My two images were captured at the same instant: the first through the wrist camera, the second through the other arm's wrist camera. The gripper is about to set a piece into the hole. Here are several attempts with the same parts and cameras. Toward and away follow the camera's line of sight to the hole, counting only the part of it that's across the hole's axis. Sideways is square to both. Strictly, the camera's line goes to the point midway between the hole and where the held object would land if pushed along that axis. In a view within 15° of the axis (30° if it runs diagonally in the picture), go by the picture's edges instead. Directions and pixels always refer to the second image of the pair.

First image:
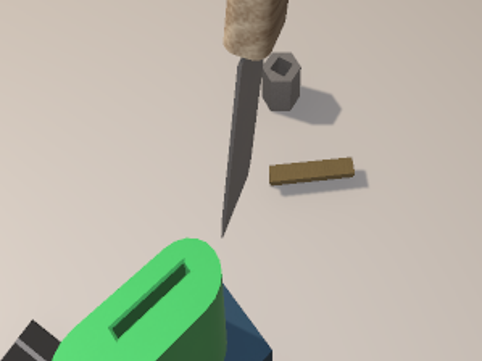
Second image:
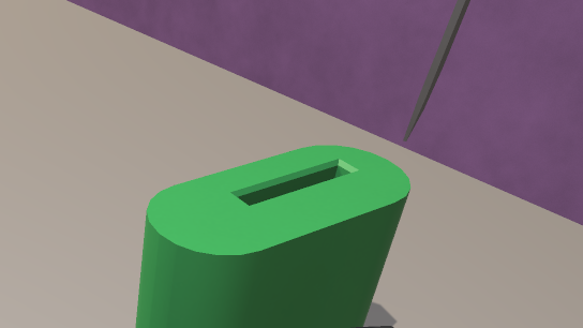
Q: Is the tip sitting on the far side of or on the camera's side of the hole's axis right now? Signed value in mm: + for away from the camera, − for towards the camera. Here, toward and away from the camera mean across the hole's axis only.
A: 26.0

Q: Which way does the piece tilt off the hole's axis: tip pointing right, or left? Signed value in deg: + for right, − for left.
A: -4

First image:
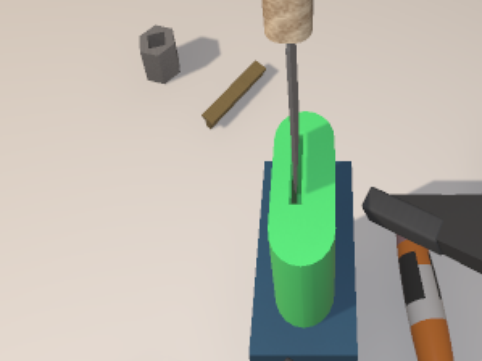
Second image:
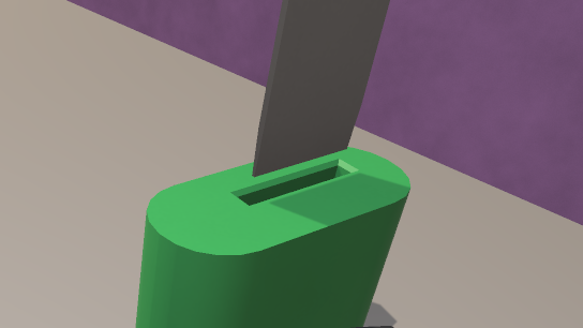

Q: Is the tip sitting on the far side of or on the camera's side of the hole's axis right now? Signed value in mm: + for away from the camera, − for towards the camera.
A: 0.0

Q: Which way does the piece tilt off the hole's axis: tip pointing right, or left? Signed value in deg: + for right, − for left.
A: 0
